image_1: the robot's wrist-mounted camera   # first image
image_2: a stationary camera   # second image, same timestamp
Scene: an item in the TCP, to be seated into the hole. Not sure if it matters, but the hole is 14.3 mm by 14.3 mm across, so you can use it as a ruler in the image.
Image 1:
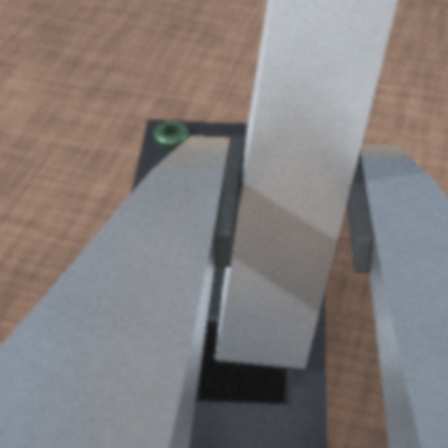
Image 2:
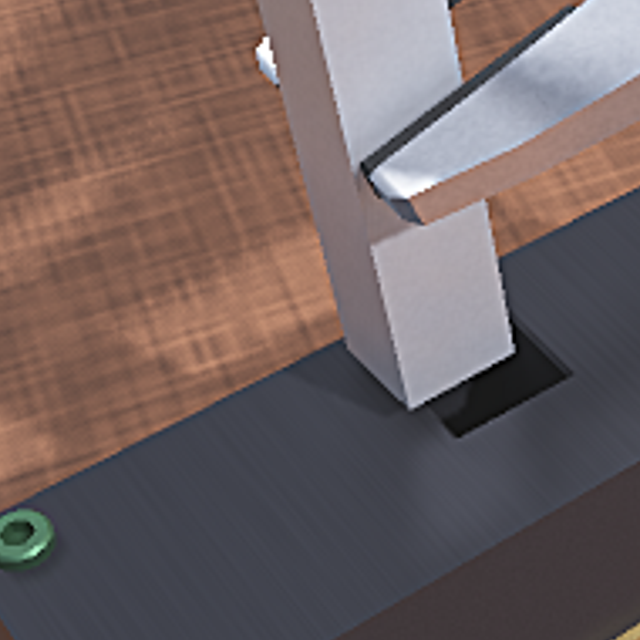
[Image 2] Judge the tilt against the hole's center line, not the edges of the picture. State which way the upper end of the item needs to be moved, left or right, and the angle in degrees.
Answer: Right, 3.4 degrees
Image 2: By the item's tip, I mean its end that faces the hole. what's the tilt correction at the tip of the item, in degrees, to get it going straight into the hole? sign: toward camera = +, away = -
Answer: -4.8°
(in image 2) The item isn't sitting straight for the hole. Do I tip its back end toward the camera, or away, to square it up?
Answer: Toward
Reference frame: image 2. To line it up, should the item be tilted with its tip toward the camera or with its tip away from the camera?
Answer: Tilt it 4.8° with its tip away from the camera.
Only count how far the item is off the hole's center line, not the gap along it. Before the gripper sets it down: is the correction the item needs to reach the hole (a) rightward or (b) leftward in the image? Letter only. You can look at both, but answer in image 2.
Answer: a
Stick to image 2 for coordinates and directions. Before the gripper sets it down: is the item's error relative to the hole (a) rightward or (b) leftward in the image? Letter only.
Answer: b
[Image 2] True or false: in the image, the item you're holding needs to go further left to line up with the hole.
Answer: False
